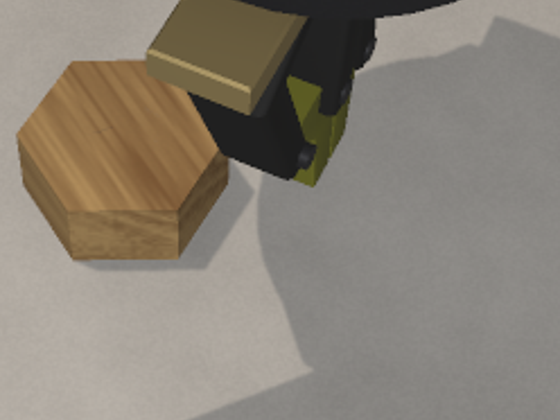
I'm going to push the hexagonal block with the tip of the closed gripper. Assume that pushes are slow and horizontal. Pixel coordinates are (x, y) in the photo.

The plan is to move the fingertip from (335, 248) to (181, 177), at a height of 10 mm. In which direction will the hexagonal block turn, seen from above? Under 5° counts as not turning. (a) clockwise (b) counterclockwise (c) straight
c
